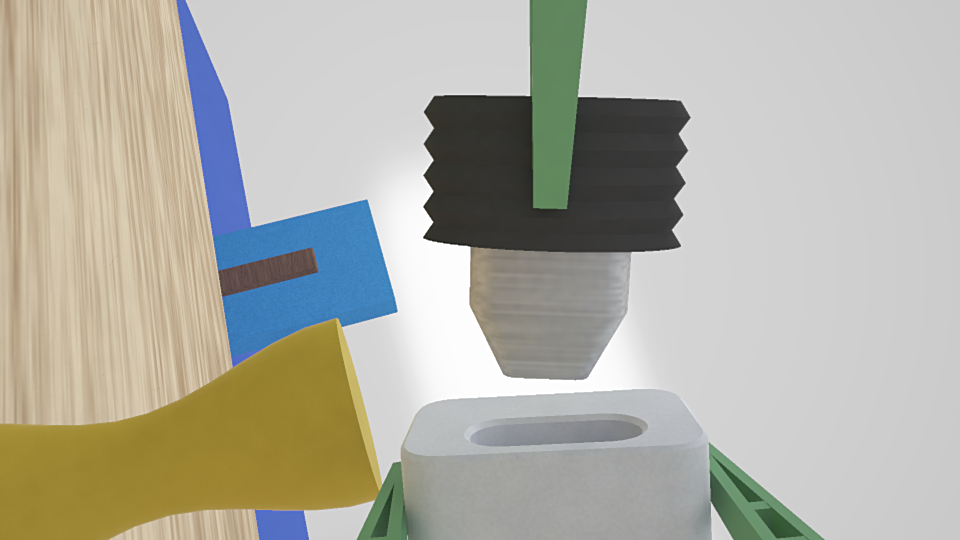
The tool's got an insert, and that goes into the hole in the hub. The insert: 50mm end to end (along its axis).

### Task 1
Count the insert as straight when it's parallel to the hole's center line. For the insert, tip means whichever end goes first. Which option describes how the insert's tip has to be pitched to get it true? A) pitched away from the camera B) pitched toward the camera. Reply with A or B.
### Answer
B
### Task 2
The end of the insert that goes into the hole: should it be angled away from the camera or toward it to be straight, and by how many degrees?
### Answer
Toward the camera, 4°
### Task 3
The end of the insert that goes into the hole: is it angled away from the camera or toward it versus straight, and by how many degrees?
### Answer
Away from the camera, 4°
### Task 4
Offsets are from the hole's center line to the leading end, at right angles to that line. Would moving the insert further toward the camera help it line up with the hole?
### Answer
No
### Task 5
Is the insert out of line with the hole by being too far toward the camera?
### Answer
Yes
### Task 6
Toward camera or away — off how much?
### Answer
3 mm toward the camera.
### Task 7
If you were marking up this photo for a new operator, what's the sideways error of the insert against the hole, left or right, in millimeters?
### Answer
Left, 1 mm
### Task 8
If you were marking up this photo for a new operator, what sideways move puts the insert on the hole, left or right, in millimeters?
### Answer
Right, 1 mm
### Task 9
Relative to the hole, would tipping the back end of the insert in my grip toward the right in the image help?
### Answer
No
